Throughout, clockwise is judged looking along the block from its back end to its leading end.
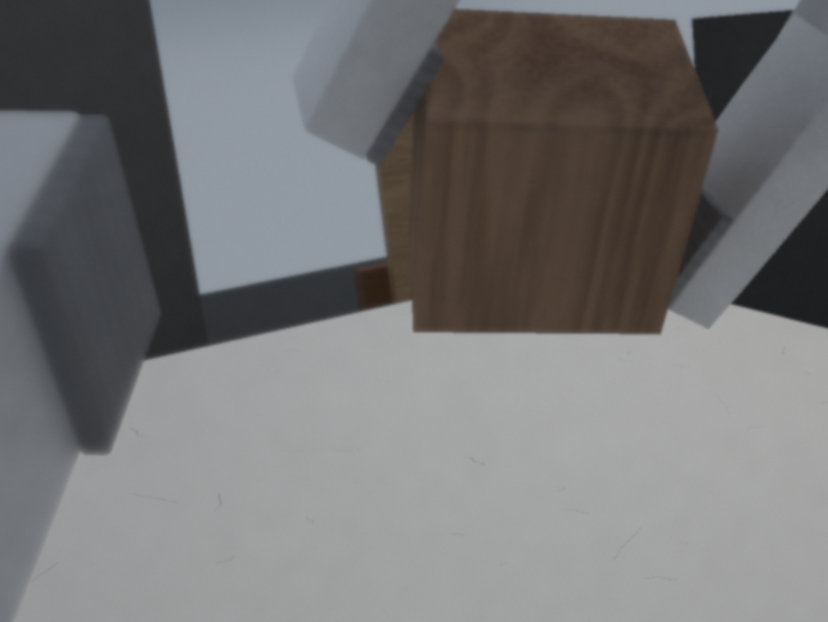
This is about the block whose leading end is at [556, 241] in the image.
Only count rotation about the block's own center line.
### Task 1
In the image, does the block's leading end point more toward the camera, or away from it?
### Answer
Toward

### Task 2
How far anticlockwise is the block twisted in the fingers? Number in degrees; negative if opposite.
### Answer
-30
